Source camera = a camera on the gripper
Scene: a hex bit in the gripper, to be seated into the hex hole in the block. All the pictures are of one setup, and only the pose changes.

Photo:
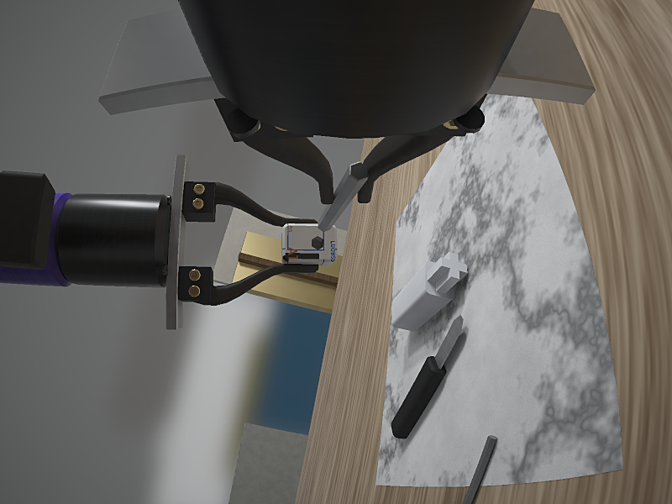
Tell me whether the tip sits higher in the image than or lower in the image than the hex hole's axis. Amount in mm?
2 mm higher
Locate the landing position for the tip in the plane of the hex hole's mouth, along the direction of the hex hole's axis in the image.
(316, 238)
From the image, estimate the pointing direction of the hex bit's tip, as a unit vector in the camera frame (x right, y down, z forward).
[-0.18, 0.17, 0.97]
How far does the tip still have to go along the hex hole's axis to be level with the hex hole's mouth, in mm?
Unclear when looking along the axis: probably 16 to 37 mm. A look from the side would settle it.

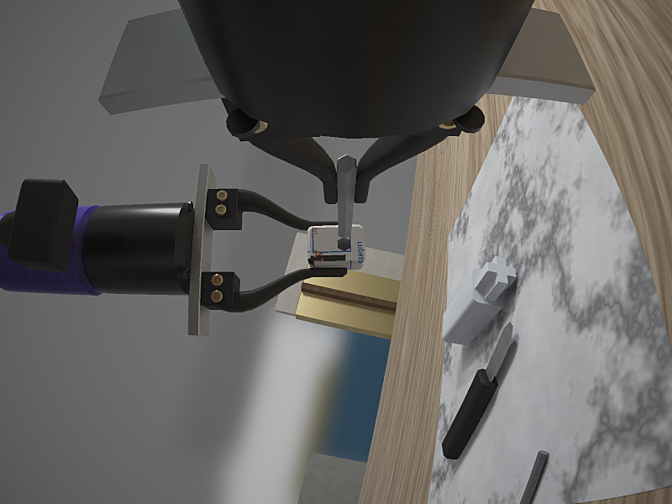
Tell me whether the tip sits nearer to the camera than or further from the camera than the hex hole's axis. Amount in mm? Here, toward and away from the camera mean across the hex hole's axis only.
0 mm
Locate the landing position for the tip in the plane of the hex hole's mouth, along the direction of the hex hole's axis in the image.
(344, 244)
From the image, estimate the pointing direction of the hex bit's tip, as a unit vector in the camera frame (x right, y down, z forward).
[0.01, 0.25, 0.97]
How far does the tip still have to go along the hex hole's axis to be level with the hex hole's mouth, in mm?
20 mm

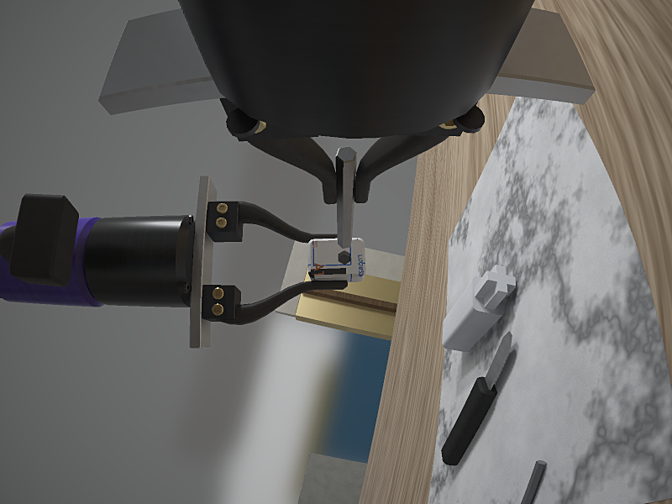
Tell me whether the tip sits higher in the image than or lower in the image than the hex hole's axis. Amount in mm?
1 mm higher
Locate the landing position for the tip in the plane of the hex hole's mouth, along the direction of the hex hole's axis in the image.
(344, 254)
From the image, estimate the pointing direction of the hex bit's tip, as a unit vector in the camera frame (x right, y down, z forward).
[0.02, 0.37, 0.93]
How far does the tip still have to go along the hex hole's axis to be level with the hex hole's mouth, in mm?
Unclear when looking along the axis: probably 10 to 30 mm. A look from the side would settle it.

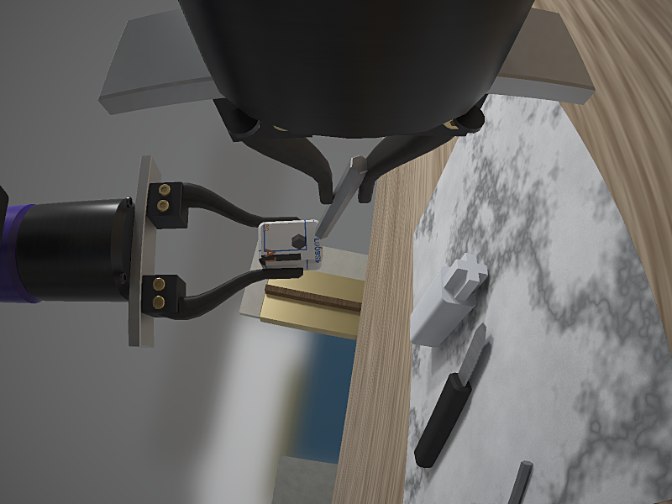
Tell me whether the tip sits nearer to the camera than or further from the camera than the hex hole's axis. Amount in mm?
4 mm further
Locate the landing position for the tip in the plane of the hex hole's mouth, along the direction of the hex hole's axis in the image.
(321, 233)
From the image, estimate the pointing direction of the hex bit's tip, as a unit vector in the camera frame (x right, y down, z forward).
[-0.20, 0.26, 0.94]
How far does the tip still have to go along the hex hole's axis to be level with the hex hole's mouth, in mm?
1 mm

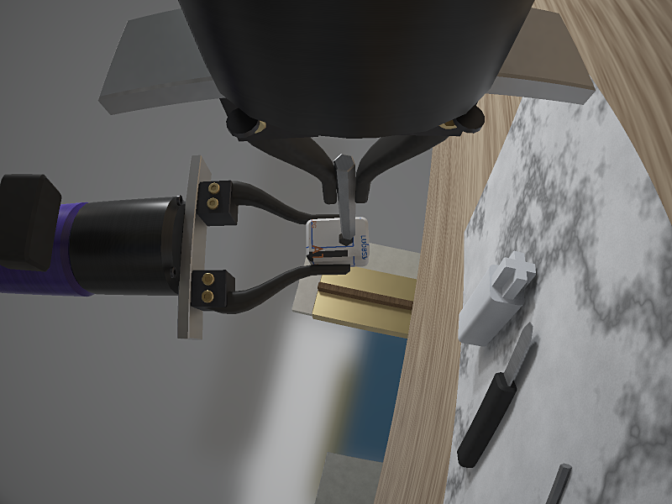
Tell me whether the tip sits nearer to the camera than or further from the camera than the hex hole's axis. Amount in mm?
2 mm further
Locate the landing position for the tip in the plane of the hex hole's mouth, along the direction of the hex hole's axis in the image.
(348, 234)
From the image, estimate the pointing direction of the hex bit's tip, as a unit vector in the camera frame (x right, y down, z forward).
[0.05, 0.27, 0.96]
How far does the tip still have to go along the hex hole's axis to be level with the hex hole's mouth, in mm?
2 mm

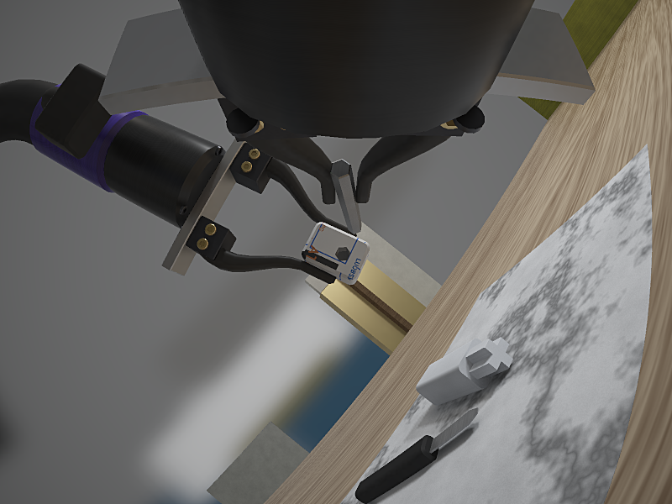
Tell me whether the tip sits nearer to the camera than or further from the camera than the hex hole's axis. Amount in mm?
10 mm further
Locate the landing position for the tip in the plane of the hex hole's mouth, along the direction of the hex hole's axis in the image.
(354, 234)
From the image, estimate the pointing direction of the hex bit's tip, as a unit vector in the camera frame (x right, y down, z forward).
[0.12, 0.20, 0.97]
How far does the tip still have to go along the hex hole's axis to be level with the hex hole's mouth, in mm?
Unclear when looking along the axis: probably 0 to 18 mm. A look from the side would settle it.

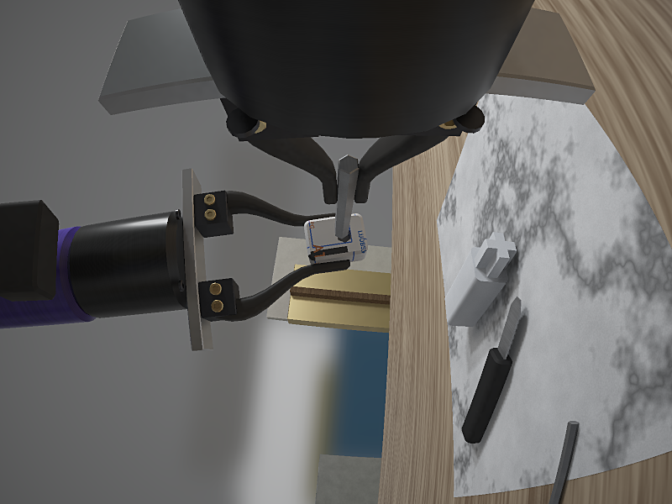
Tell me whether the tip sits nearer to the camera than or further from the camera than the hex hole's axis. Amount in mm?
2 mm nearer
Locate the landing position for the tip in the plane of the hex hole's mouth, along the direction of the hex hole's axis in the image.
(340, 238)
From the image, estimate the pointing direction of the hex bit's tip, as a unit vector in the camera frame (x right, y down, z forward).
[-0.02, 0.25, 0.97]
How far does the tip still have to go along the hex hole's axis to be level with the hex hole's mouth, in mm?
10 mm

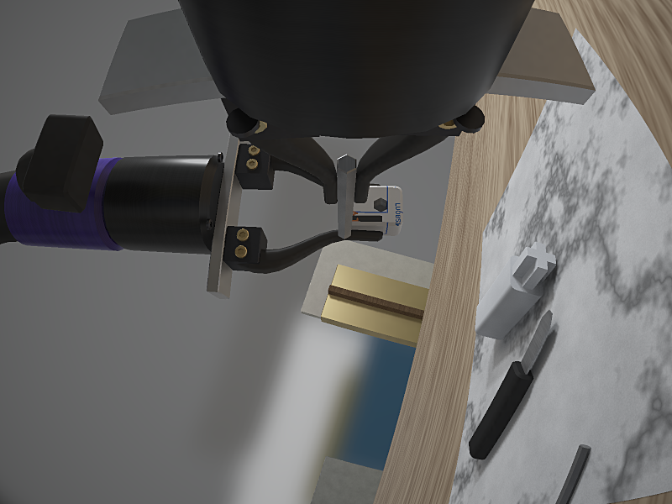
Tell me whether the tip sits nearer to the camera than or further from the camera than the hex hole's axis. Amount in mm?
14 mm nearer
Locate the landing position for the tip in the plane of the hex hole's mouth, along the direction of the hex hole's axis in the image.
(344, 234)
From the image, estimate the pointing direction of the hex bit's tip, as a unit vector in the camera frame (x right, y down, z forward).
[0.01, 0.25, 0.97]
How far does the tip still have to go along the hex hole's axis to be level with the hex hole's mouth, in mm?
2 mm
